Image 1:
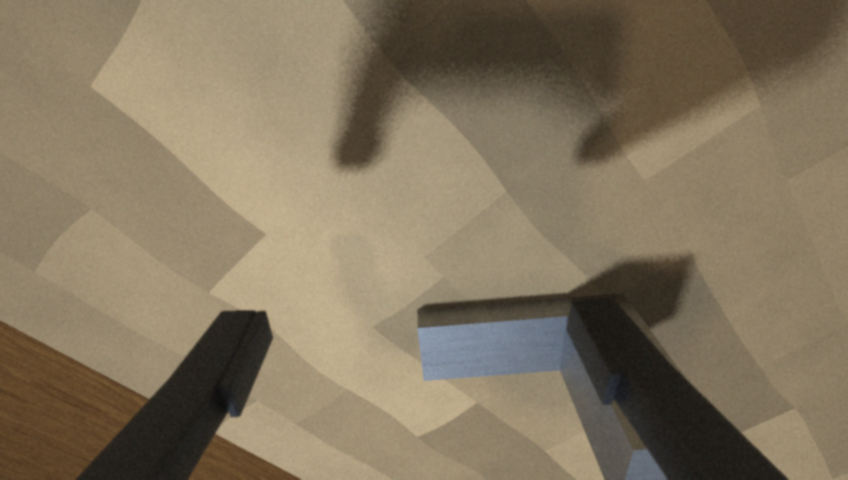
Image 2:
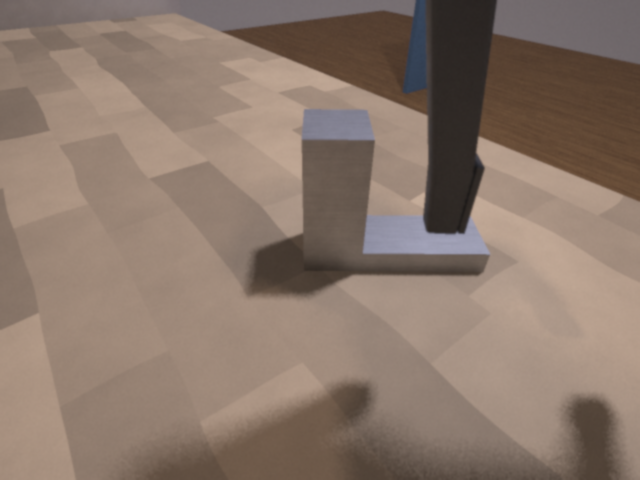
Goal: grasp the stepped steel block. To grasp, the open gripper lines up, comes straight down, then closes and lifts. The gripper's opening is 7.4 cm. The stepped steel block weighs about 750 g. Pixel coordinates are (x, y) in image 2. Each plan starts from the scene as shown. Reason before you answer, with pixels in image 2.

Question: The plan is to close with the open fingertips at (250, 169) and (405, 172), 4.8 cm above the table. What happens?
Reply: Way in: clear.
The fingers overlap it by 2.4 cm from their tips.
Width at the pads: 2.9 cm
Once gripped, the pads press on it head-on.
Weight: about 750 g
Center of mass: (358, 208), 1.3 cm horizontally from the middle of where it's gripped
The pads can hold that.
Answer: It's held firmly, and lifts cleanly.

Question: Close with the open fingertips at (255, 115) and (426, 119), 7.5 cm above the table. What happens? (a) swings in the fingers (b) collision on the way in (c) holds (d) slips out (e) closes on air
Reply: Way in: clear.
Between the pads: nothing. They close 0.2 cm short of it.
Answer: e

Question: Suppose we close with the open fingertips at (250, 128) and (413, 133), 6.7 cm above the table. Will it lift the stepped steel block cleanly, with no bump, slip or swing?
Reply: Way in: clear.
The fingers overlap it by 0.6 cm from their tips.
Width at the pads: 3.0 cm
Once gripped, the pads press on it head-on.
Weight: about 750 g
Center of mass: (358, 208), 1.4 cm horizontally from the middle of where it's gripped
The pads can hold that.
Answer: Yes

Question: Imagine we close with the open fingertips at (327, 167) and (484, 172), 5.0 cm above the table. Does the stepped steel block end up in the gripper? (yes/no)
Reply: Way in: a finger hits the stepped steel block at (324, 124).
Answer: no

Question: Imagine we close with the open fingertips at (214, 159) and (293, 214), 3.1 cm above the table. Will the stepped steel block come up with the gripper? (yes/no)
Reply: Way in: a finger hits the stepped steel block at (302, 133).
Answer: no
